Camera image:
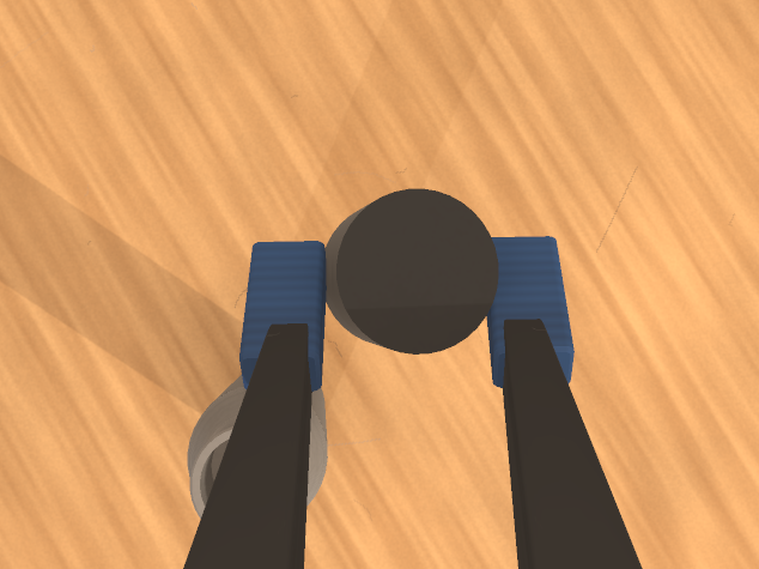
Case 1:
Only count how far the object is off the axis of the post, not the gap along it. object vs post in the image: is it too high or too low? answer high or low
high
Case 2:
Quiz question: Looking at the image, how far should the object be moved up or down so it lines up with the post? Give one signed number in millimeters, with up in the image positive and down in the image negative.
-28.5 mm
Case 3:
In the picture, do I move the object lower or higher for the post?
Move it lower in the picture.
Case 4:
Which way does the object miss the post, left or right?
right
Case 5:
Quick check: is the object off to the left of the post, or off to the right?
It's off to the right.
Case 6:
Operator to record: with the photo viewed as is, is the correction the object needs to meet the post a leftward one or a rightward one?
Leftward
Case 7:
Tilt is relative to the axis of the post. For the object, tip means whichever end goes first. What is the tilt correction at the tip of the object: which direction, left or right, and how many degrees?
Right, 5°
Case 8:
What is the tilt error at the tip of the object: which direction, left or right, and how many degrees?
Left, 5°
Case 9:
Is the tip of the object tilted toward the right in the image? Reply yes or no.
no
